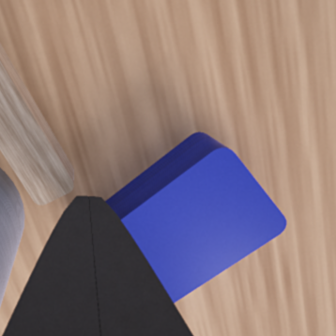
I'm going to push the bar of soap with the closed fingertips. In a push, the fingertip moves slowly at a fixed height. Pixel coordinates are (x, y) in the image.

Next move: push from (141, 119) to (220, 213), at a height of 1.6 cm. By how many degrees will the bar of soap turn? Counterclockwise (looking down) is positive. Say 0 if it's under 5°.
-38
